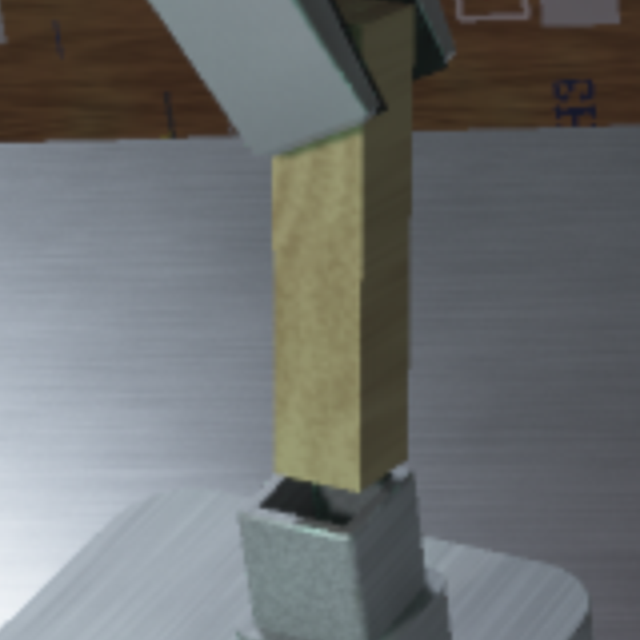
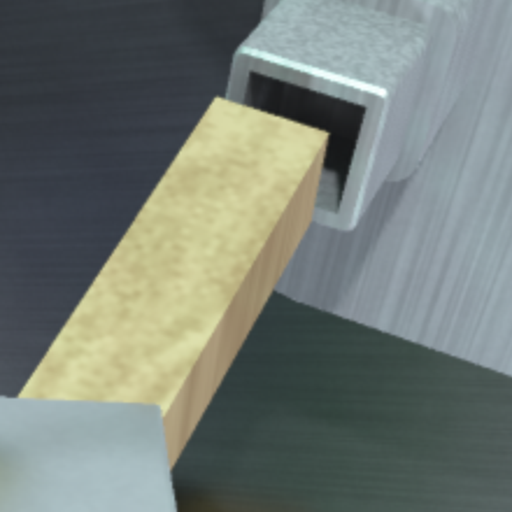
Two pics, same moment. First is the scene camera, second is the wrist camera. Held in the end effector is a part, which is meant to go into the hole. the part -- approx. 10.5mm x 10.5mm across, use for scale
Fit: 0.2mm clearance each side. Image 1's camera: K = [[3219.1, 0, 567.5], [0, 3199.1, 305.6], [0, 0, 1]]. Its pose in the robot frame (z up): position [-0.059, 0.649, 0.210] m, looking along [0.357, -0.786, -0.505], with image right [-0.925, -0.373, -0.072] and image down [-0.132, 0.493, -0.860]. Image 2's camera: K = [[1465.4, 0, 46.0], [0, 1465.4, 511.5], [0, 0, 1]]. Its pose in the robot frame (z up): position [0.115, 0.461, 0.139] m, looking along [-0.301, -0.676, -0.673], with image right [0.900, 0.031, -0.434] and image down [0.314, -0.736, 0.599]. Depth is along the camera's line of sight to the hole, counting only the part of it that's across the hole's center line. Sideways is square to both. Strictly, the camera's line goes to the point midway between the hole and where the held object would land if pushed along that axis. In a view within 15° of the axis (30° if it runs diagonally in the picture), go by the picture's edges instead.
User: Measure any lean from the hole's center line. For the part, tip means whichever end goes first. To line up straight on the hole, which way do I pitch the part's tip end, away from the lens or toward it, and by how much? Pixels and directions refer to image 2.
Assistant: Away from the lens, 12°
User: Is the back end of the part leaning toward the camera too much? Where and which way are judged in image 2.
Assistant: No
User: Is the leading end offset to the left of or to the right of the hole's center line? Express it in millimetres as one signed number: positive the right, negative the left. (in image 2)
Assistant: -1
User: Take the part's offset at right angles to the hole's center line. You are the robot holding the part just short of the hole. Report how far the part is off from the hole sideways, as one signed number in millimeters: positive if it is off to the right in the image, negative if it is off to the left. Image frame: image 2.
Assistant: -1 mm
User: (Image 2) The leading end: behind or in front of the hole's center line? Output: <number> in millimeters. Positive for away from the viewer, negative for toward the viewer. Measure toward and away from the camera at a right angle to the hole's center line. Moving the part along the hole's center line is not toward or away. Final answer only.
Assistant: +2
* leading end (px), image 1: [341, 466]
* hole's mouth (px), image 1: [325, 490]
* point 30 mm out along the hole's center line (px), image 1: [293, 247]
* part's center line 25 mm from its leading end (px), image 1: [342, 245]
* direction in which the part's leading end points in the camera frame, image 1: [-0.03, 0.94, 0.33]
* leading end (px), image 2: [264, 160]
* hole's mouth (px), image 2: [294, 143]
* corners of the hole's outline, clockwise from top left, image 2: [249, 70], [366, 106], [337, 214], [227, 177]
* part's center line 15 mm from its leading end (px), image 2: [197, 270]
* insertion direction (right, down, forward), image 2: [0.43, -0.60, 0.67]
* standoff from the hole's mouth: 3 mm
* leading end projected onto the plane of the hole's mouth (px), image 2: [274, 147]
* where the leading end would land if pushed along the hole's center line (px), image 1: [343, 488]
